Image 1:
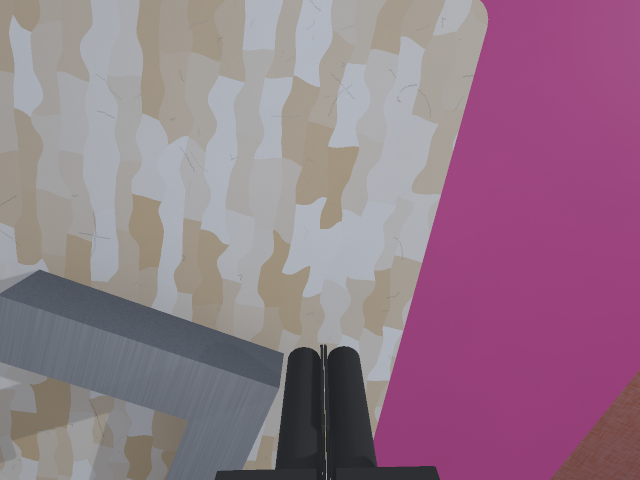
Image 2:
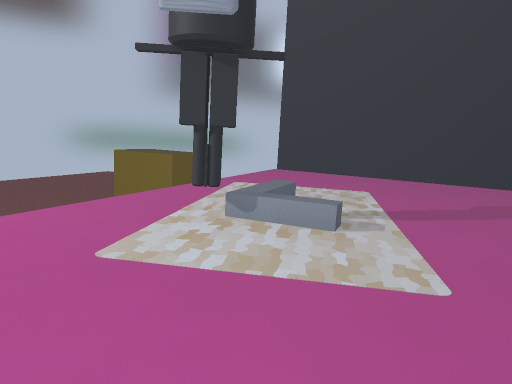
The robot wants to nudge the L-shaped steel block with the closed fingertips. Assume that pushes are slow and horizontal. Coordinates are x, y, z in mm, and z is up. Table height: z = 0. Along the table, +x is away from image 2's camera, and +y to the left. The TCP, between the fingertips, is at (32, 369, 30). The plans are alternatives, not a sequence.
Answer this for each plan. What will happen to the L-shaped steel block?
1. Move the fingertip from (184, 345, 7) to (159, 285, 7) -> It slides, and turns clockwise by about 15° (seen from above).
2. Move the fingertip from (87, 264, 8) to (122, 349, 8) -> It slides, and turns counterclockwise by about 30° (seen from above).
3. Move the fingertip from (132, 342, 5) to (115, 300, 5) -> It slides, and turns clockwise by about 20° (seen from above).
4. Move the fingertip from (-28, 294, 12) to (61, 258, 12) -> It slides, and turns counterclockwise by about 30° (seen from above).
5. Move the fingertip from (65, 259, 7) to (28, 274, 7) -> It slides, and turns clockwise by about 15° (seen from above).
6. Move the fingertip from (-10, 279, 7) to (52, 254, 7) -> It slides, and turns counterclockwise by about 30° (seen from above).
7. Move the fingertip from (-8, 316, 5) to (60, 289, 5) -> It slides, and turns counterclockwise by about 15° (seen from above).
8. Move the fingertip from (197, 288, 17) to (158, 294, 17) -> It slides along with almost no turn.
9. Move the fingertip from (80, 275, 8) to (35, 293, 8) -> It slides, and turns clockwise by about 10° (seen from above).
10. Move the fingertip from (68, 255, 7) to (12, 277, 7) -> It slides, and turns clockwise by about 25° (seen from above).
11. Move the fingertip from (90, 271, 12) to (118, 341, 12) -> It slides, and turns counterclockwise by about 25° (seen from above).
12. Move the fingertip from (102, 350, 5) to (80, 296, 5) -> It slides along with almost no turn.
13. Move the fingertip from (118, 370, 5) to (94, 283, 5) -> It slides, and turns clockwise by about 30° (seen from above).
